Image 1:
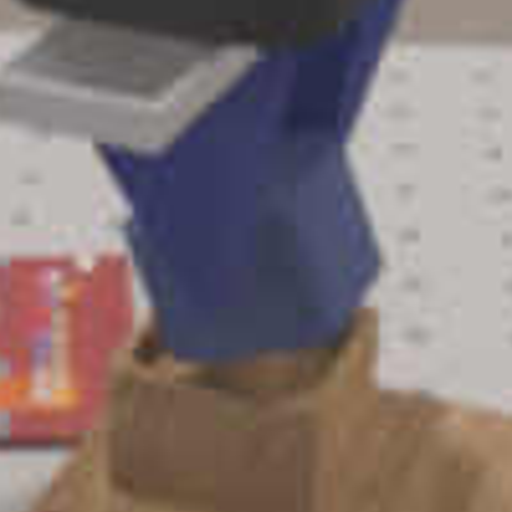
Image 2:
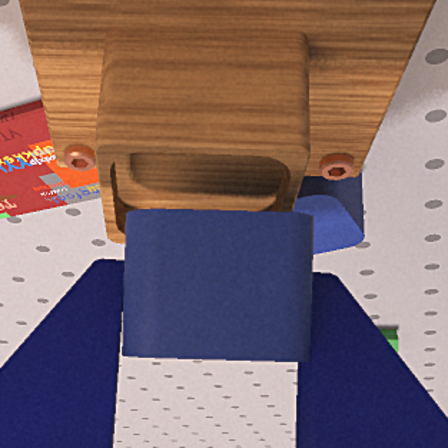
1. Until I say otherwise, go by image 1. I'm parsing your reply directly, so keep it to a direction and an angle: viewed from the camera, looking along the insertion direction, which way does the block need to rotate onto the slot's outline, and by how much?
counterclockwise 2.7°
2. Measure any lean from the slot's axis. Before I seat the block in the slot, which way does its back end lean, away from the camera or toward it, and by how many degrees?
Away from the camera, by 5.7 degrees.
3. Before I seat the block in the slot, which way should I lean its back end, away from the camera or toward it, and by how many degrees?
Toward the camera, by 5.7 degrees.
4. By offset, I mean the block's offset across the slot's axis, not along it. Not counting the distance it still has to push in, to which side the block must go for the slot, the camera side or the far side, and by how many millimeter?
To the far side, 4 mm.
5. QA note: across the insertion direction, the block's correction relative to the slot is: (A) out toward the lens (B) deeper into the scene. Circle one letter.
B
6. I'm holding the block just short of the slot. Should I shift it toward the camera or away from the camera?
I should shift it away from the camera.
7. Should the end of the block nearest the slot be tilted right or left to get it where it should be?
left
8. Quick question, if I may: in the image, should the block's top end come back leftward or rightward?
It should come back 20.3° rightward.
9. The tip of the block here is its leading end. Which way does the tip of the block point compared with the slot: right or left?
Right
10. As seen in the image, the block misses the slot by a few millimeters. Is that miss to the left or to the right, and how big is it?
To the right, 4 mm
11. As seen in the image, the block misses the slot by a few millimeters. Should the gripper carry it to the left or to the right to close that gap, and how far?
To the left, 4 mm
